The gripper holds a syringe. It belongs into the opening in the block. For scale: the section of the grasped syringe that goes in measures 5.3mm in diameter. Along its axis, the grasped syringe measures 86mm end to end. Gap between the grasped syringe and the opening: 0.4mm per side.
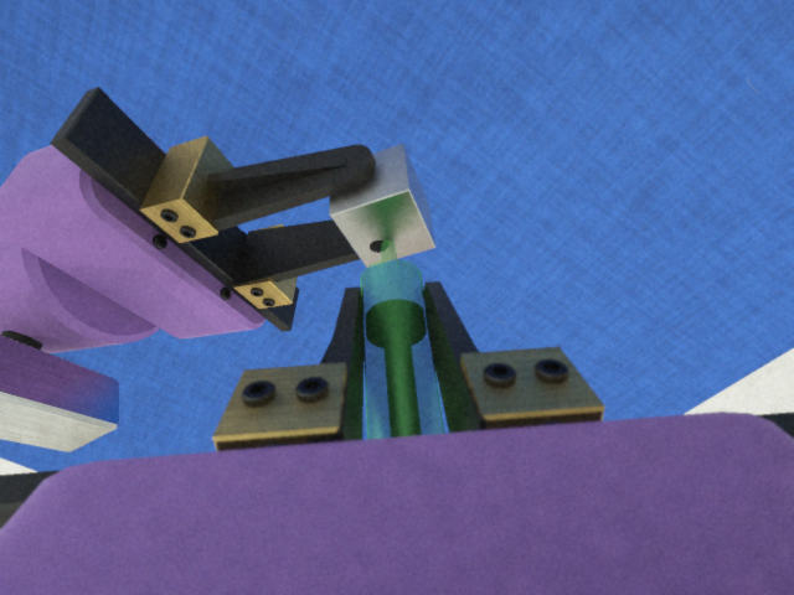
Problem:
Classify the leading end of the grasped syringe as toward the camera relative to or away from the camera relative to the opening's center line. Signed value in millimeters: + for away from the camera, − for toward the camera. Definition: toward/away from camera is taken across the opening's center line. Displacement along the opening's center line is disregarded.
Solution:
-1.2
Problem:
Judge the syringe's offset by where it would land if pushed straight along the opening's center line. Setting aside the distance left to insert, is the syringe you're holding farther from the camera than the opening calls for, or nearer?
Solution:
Nearer
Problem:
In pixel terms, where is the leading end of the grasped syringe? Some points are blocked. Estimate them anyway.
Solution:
[387, 244]
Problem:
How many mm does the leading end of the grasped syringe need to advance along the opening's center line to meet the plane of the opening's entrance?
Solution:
0.5 mm
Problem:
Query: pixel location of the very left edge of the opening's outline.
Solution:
[369, 247]
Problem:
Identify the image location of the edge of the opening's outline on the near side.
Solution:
[378, 240]
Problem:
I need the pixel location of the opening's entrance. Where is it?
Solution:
[378, 246]
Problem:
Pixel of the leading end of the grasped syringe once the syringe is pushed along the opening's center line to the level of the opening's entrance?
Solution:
[387, 243]
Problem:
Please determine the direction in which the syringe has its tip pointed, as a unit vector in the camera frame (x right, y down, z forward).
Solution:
[-0.08, -0.81, 0.58]
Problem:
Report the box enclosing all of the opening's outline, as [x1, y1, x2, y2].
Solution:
[369, 240, 388, 252]
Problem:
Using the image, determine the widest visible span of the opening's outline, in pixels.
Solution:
19 px
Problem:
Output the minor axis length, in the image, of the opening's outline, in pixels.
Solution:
12 px
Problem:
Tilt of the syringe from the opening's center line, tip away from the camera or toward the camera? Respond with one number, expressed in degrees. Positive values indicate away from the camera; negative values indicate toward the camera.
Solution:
1
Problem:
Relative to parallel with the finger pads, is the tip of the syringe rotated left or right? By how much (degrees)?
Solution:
left, 1°
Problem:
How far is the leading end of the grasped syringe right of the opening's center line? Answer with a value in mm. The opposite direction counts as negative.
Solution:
3.0
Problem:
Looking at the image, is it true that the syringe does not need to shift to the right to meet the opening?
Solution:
Yes
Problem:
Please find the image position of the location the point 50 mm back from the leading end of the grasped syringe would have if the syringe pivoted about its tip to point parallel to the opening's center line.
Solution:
[399, 390]
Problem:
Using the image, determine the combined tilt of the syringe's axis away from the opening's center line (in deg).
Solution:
1°
